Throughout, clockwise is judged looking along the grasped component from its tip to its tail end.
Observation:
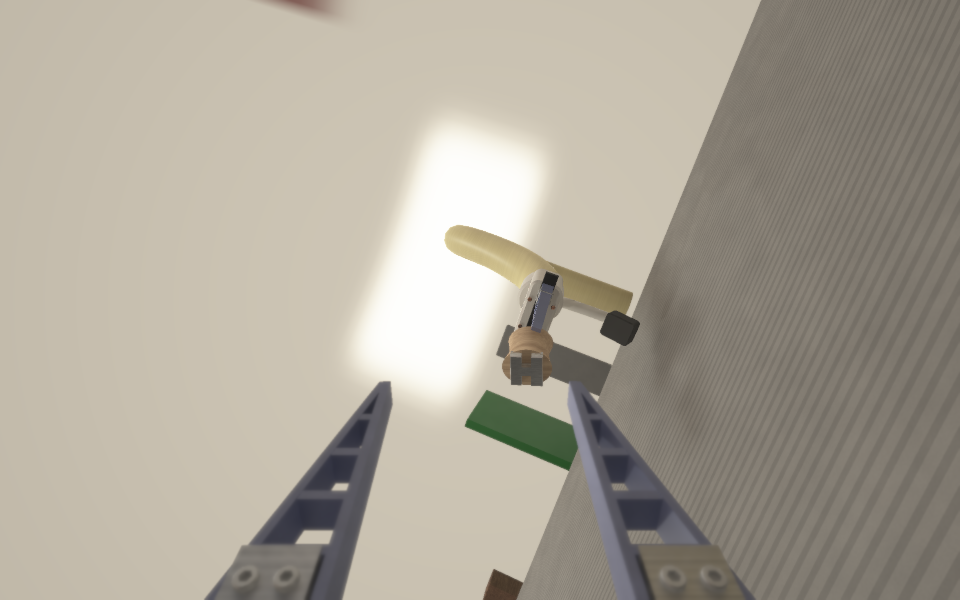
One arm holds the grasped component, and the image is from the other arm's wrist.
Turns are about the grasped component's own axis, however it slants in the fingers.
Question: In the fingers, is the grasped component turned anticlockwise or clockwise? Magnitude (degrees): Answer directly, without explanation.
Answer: Anticlockwise, 19.0°
